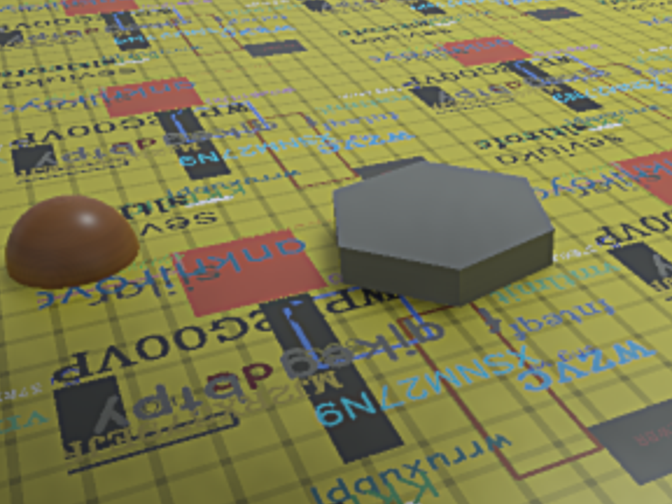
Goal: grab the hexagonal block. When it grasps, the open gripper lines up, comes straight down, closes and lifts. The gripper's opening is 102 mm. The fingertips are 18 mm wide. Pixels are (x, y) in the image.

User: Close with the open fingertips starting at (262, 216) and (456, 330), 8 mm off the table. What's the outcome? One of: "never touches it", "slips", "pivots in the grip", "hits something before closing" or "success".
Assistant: slips
